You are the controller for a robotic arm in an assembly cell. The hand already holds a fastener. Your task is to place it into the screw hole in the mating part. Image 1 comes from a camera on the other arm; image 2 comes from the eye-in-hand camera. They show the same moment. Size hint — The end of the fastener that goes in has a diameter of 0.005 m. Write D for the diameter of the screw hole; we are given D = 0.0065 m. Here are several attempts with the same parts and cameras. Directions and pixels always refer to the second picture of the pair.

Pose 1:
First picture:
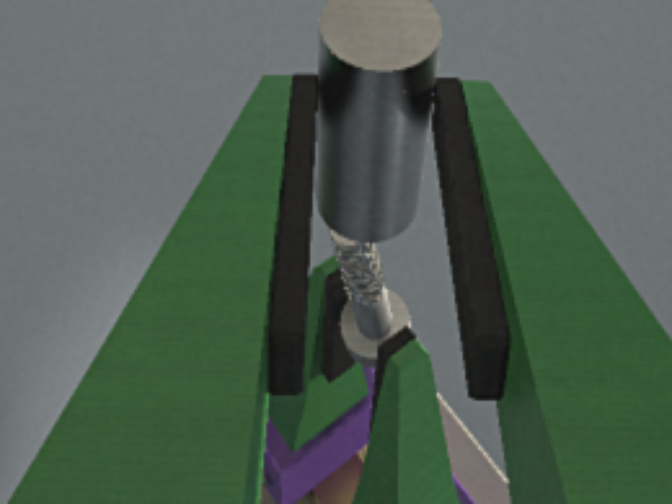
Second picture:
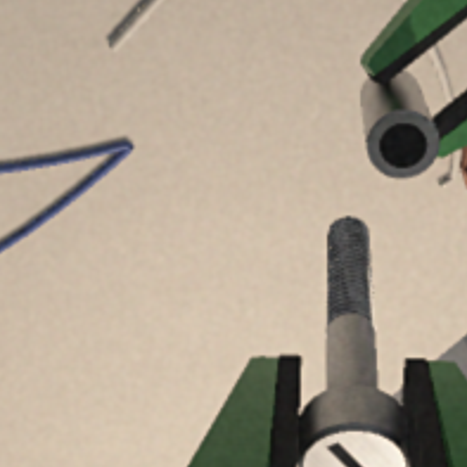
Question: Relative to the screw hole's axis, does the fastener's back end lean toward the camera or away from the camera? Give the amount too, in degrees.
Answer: away, 11°

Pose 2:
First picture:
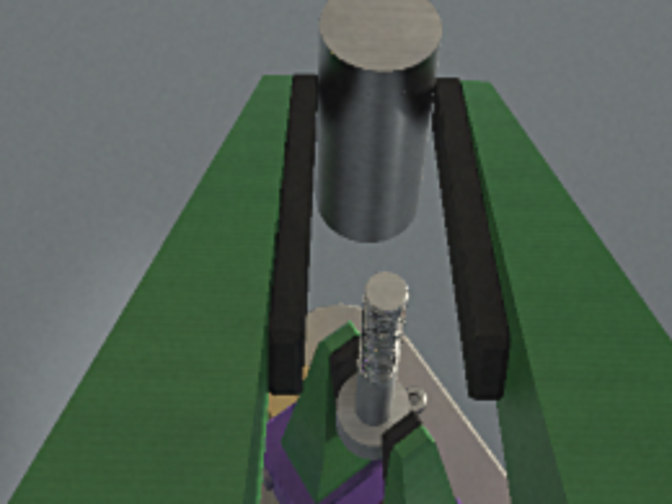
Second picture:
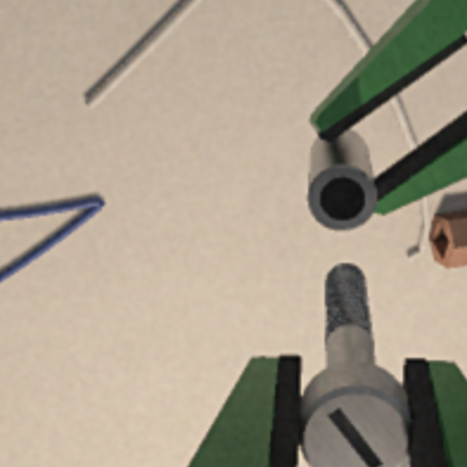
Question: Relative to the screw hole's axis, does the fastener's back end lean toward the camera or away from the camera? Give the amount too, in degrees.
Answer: 0°
